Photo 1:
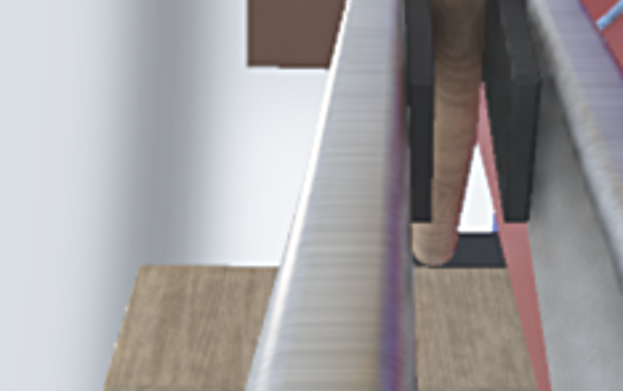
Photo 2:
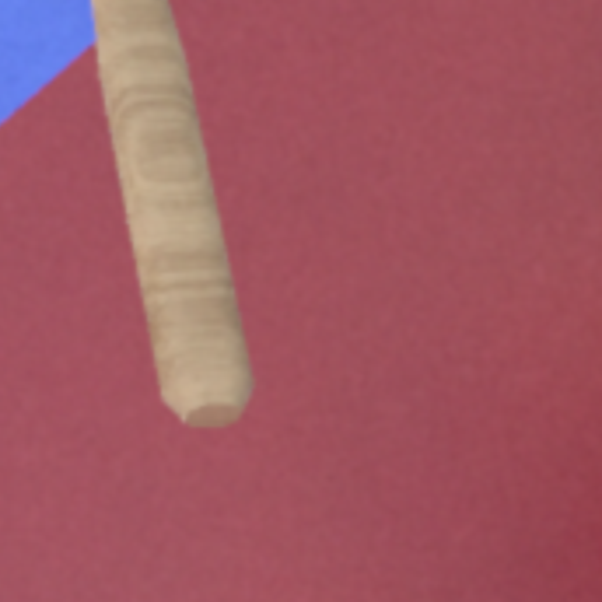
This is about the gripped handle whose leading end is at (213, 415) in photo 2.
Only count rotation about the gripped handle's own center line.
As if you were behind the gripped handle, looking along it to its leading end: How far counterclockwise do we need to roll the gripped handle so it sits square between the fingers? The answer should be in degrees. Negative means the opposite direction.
-16.9

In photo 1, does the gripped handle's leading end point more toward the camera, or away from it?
away

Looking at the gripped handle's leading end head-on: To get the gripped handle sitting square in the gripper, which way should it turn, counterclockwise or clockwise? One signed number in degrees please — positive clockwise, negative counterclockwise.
-16.9

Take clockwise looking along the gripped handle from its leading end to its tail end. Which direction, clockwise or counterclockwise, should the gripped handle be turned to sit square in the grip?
counterclockwise
